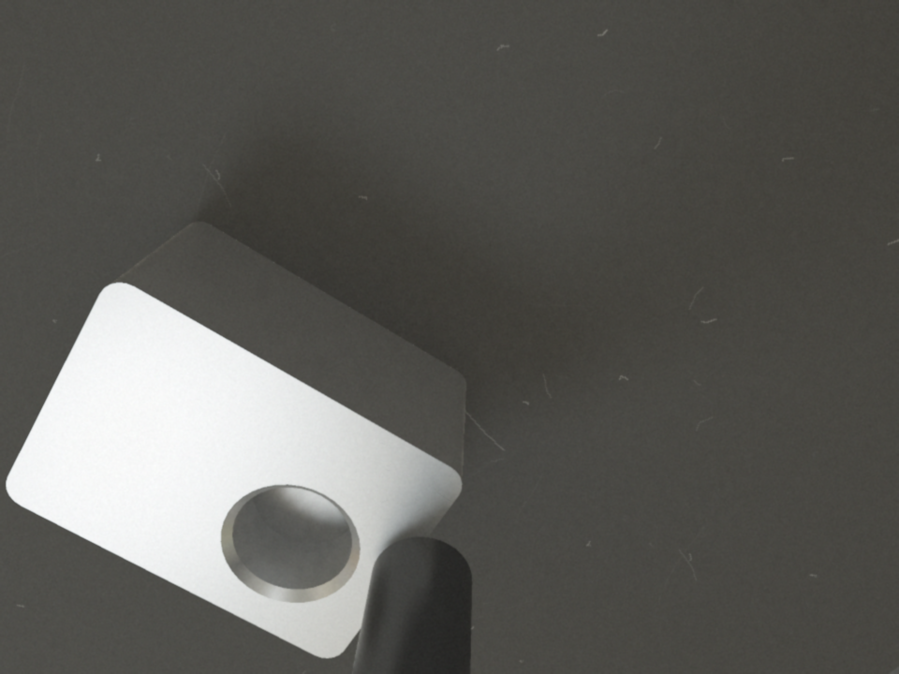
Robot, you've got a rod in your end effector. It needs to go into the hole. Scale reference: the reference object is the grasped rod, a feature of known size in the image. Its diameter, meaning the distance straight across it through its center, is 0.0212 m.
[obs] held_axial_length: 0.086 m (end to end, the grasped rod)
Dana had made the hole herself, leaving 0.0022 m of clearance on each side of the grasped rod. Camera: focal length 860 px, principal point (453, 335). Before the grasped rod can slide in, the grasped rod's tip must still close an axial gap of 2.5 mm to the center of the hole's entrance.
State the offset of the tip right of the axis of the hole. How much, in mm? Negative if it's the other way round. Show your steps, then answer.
Tip at (421, 579), hole at (290, 545)
Gap along the axis ≈ 2.5 mm
Pushed straight in, it lands at (422, 572)
Its miss has a component of 135.0 px right
Scale that way ≈ 4.73 px/mm
Offset = 135.0 / 4.73 = 28.5 mm
=> +28.5
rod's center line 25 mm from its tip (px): (412, 665)
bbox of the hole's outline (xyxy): [229, 492, 350, 595]
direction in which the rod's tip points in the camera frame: [0.03, -0.36, 0.93]
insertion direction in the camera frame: [0.03, -0.36, 0.93]
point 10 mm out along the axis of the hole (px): (279, 574)
